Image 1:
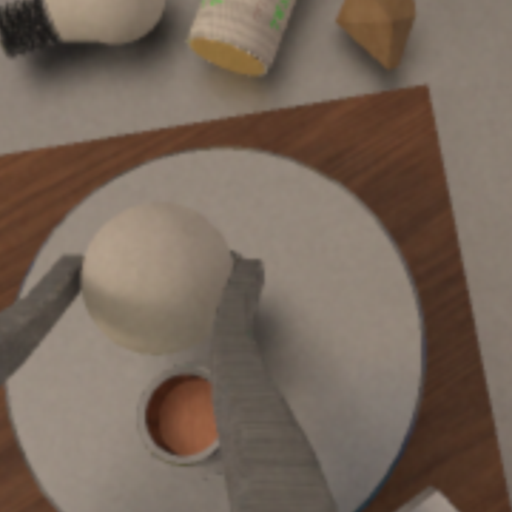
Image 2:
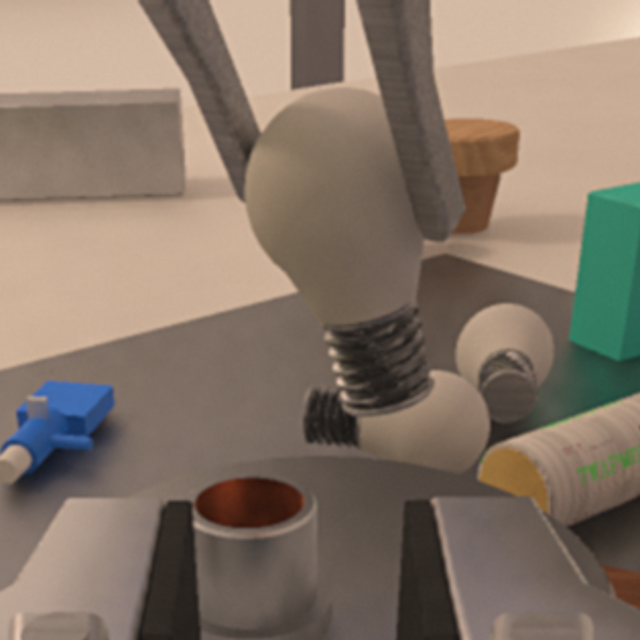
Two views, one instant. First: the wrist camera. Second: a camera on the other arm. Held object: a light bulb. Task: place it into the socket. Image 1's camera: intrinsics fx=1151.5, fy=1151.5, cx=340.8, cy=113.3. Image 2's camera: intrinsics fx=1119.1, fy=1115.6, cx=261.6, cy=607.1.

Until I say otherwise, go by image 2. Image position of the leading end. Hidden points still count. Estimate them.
(388, 397)

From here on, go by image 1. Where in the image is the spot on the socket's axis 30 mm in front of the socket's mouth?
(148, 402)

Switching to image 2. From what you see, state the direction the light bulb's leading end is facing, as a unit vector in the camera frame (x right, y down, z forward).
[0.27, 0.82, 0.50]

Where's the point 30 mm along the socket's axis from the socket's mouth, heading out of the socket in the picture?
(240, 248)

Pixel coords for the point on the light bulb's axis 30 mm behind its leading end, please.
(330, 149)

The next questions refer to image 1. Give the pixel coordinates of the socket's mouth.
(184, 414)

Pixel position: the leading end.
(222, 284)

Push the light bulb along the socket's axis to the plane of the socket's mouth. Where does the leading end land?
(228, 292)

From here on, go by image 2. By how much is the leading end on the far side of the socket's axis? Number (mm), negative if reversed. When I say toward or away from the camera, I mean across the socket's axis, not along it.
12.7

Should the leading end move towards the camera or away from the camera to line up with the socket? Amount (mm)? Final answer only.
towards, 12.7 mm

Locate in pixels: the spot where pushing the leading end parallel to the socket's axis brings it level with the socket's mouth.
(386, 455)

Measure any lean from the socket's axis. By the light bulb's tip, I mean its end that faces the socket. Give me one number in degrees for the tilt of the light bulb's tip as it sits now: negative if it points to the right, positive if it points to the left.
-14°

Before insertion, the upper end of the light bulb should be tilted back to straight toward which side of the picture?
Right

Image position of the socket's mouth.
(249, 502)

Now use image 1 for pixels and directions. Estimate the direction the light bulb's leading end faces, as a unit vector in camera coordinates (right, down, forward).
[0.26, 0.18, 0.95]

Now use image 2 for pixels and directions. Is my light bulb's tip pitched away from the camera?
No.

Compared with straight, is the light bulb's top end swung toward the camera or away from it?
The top end is swung away from the camera.

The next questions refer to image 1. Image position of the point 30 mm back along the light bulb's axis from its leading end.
(145, 276)

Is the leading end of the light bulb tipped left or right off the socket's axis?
right

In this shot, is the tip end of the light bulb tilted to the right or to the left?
It's tilted to the right.
